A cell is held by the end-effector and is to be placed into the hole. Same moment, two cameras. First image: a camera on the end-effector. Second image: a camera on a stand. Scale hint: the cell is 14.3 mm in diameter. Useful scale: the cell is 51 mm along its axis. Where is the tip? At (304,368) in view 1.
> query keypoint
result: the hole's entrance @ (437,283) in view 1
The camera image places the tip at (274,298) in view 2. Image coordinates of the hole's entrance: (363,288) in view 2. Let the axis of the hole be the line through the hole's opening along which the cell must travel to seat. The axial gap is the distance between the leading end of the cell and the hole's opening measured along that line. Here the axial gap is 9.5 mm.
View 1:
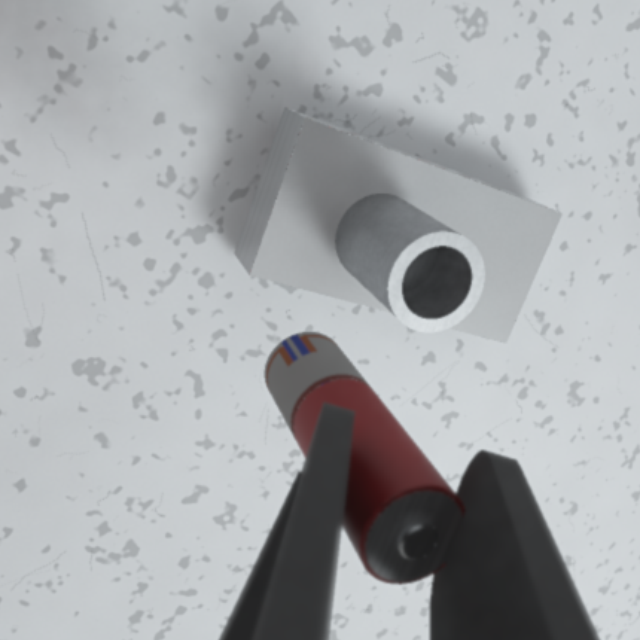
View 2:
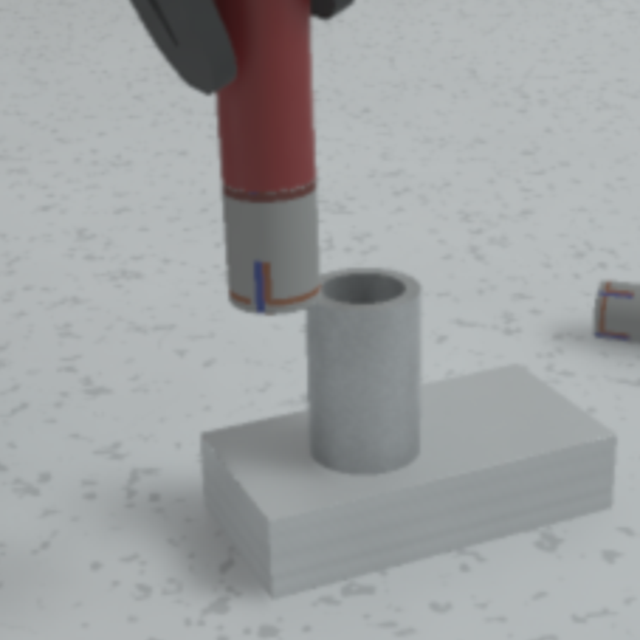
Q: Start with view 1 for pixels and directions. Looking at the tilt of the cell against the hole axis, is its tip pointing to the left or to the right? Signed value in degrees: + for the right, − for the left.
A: 1
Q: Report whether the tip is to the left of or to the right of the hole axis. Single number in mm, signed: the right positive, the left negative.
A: -29.7
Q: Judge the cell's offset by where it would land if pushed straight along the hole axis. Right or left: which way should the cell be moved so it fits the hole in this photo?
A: right
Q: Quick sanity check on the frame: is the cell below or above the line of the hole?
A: Below
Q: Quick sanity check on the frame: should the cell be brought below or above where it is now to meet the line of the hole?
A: Above
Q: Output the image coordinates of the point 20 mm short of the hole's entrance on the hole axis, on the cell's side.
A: (486,320)
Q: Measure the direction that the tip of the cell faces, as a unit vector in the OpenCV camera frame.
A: [-0.36, -0.35, 0.87]
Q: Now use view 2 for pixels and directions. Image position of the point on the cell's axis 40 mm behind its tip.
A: (261,39)
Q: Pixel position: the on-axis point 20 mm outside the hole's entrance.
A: (361,178)
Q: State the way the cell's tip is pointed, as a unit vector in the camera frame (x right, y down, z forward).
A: [0.03, 0.91, 0.41]
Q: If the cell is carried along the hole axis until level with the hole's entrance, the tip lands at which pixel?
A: (277,354)
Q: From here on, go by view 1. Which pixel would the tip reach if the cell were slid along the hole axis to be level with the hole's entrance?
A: (289,347)
